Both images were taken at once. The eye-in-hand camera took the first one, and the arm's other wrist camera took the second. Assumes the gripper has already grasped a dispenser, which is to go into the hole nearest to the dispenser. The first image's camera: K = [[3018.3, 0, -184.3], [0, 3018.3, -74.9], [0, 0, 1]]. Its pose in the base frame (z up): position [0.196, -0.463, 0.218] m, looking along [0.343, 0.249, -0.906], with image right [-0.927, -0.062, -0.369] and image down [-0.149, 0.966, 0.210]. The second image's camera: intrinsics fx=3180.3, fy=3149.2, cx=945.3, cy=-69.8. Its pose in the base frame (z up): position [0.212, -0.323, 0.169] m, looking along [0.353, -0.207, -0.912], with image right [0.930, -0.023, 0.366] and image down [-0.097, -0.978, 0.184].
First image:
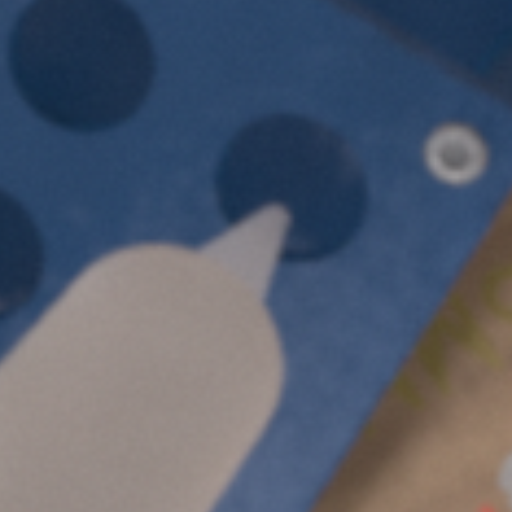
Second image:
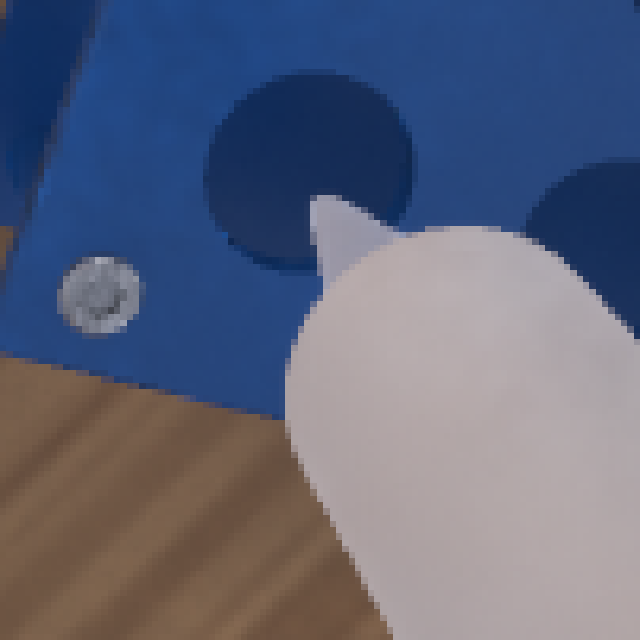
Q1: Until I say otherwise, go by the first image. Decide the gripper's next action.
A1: It's lined up and straight, so push it straight in.
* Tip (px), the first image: x=275, y=217
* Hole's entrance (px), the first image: x=291, y=188
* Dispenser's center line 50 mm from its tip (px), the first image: x=106, y=435
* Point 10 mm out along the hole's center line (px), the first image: x=263, y=223
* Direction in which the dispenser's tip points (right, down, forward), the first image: [0.37, -0.21, 0.91]
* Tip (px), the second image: x=326, y=209
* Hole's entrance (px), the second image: x=310, y=173
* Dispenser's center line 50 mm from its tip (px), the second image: x=526, y=490
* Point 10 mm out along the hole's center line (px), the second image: x=341, y=214
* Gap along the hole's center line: 8.2 mm
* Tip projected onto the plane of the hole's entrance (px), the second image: x=302, y=175
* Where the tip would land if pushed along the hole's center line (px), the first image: x=297, y=189
